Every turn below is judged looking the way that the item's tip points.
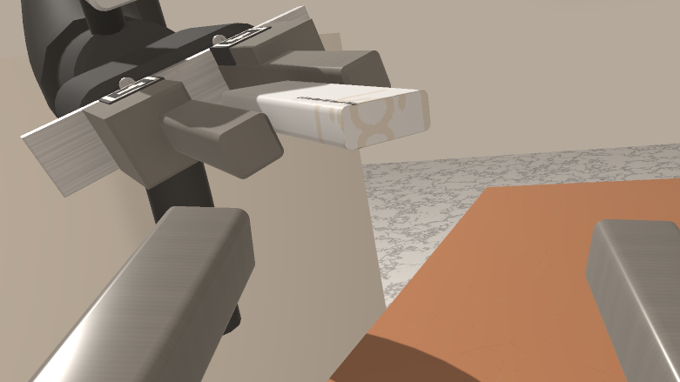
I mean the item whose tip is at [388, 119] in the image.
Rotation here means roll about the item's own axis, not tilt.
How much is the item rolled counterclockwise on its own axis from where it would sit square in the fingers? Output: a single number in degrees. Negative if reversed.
17
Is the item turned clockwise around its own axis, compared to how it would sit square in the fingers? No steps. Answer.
no
